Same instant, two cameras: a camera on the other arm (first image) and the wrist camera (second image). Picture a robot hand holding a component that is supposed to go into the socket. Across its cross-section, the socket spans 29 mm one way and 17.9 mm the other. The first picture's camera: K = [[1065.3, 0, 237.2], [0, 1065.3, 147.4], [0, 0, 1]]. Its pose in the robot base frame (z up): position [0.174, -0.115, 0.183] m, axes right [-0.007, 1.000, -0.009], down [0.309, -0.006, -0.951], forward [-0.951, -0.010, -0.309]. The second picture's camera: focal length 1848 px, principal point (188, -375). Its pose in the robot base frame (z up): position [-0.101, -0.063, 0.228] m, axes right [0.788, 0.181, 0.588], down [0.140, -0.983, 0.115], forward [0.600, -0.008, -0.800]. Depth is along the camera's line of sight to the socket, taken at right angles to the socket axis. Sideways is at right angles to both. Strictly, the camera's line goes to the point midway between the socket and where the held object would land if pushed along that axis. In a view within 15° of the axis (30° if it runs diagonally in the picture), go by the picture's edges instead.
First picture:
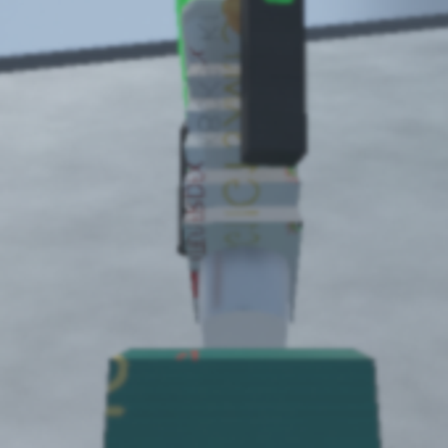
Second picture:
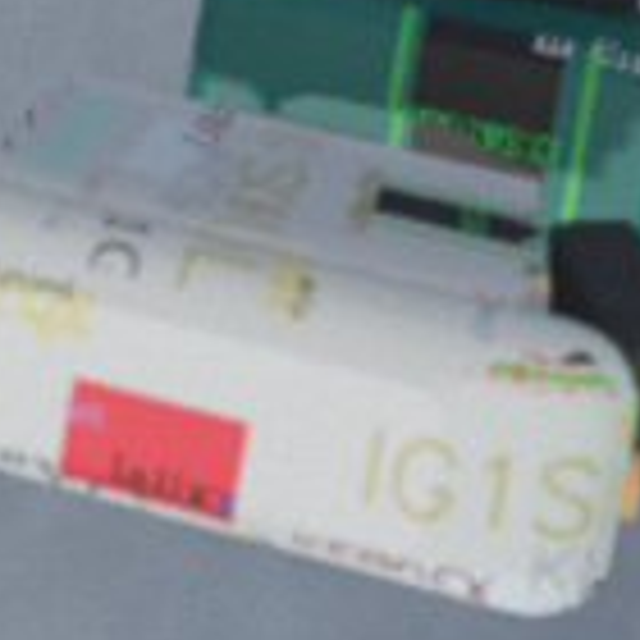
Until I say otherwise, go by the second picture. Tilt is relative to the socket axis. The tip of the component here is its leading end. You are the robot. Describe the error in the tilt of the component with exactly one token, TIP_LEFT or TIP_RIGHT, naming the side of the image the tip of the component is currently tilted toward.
TIP_LEFT
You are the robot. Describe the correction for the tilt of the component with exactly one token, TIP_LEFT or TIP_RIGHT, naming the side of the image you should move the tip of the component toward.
TIP_RIGHT
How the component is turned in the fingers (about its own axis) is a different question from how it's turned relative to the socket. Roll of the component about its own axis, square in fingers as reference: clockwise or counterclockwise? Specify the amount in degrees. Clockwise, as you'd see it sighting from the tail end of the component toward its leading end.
12.3 degrees clockwise
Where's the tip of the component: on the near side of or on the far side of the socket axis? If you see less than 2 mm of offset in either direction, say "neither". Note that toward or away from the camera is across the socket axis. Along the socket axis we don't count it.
neither
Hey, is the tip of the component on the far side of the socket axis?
no
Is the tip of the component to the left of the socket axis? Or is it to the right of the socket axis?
left
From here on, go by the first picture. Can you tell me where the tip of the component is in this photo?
(244, 337)
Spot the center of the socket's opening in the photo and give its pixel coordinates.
(224, 413)
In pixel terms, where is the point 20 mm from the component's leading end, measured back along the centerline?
(243, 226)
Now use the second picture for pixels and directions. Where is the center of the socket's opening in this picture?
(371, 196)
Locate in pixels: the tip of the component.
(296, 190)
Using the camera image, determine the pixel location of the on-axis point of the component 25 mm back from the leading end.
(256, 277)
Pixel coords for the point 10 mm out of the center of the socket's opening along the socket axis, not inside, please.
(357, 224)
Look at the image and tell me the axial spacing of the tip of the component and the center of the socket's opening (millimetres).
14
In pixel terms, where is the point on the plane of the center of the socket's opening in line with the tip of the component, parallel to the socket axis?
(320, 153)
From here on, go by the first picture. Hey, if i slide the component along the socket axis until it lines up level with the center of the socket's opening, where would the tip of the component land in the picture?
(245, 425)
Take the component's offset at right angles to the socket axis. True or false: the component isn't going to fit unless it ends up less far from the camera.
True
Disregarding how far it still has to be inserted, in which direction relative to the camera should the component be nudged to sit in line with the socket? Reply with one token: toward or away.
toward
